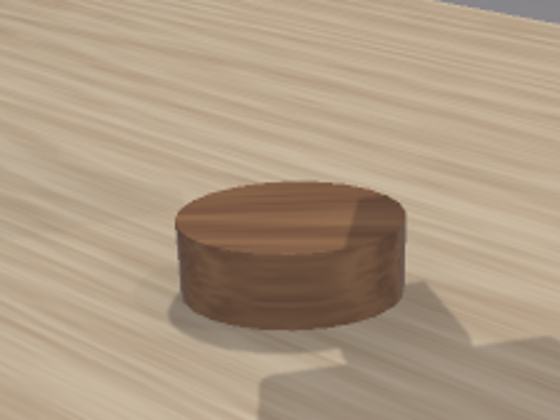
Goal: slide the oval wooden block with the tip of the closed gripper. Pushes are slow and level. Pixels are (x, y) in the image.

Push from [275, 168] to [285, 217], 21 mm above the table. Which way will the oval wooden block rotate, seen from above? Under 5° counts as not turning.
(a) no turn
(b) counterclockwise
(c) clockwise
a
